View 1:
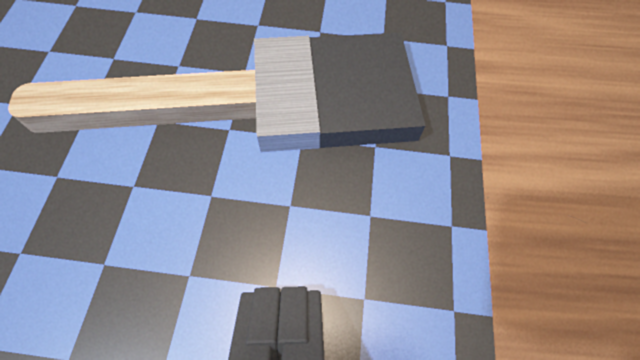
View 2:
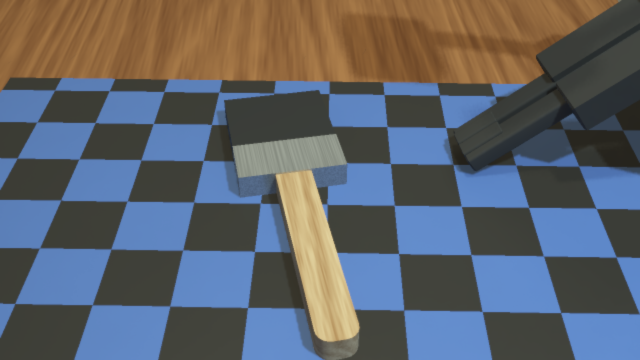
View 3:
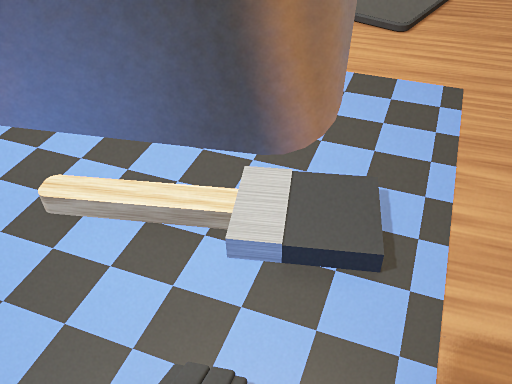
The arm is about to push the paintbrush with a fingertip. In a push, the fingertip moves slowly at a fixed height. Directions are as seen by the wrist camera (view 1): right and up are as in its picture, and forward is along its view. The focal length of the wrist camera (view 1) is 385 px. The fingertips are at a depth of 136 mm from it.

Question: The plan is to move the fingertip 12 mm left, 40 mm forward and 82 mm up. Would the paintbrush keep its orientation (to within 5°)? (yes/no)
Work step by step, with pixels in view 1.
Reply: The push goes from (281, 299) to (264, 92).
In view 1, it goes mostly up.
The center of mass is at (265, 93).
The push's line passes through the center of mass.
Pushing up, through the center of mass, slides it with almost no turn.
Answer: yes
